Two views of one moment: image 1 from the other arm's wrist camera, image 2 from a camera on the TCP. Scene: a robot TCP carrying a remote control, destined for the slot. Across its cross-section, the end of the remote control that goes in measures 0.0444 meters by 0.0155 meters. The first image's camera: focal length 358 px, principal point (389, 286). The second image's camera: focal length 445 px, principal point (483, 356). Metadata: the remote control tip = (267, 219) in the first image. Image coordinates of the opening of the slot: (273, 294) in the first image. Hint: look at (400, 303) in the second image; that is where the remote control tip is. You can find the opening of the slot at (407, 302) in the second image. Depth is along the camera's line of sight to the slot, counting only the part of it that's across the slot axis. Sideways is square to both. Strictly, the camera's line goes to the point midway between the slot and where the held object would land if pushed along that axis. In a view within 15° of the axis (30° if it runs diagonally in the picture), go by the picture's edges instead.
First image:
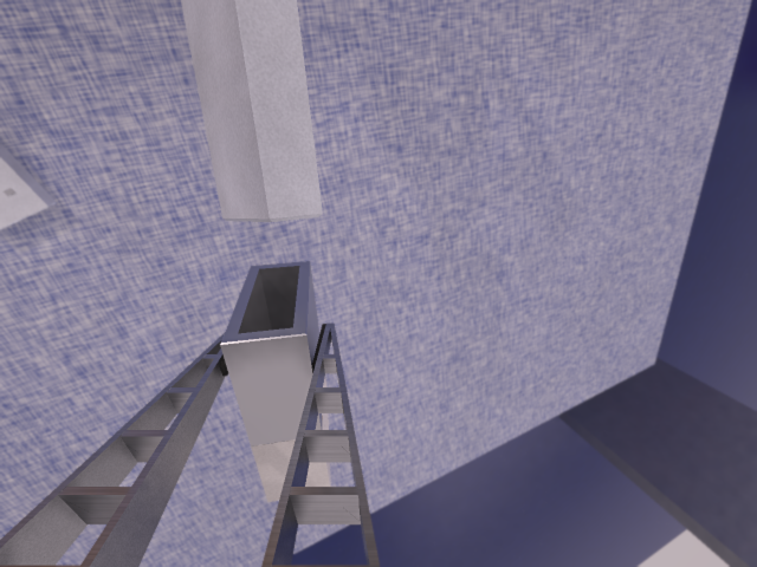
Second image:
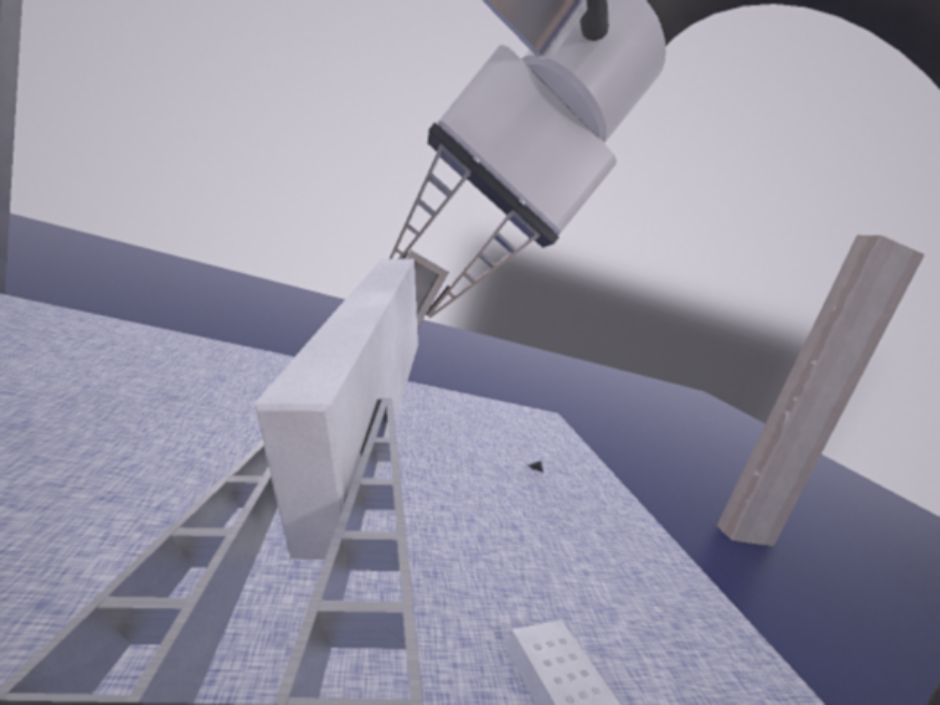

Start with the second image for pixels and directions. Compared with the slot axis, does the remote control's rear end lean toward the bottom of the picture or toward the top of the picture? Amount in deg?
Down, 13.3°

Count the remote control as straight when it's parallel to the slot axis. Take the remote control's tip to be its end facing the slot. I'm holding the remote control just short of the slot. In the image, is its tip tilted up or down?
Up

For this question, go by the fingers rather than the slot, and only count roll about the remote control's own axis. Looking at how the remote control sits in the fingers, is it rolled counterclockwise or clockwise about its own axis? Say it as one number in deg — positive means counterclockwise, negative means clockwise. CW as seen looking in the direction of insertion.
0.0

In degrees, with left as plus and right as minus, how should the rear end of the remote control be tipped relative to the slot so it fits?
-6.3°

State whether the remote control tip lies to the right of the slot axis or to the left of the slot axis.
Left

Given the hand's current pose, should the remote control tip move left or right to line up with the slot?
Right

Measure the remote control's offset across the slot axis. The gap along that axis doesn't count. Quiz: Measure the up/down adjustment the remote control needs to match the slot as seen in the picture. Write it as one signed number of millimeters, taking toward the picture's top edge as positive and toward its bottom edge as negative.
-2.2 mm

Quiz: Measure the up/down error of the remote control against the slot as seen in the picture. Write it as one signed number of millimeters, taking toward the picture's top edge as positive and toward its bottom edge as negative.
+2.2 mm

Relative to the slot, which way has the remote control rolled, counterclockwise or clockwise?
Counterclockwise

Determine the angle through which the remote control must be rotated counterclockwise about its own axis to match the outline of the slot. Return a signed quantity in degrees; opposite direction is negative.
-29.9
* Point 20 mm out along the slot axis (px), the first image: (263, 241)
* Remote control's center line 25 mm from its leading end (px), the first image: (254, 135)
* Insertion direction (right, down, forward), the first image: [0.01, 0.88, 0.48]
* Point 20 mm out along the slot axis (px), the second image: (405, 306)
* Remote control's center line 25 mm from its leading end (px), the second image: (392, 320)
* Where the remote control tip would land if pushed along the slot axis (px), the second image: (403, 298)
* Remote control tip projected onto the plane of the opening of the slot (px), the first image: (281, 294)

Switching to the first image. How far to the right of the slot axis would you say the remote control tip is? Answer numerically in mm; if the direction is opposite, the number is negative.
2.5

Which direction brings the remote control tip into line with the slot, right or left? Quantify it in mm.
Left, 2.5 mm
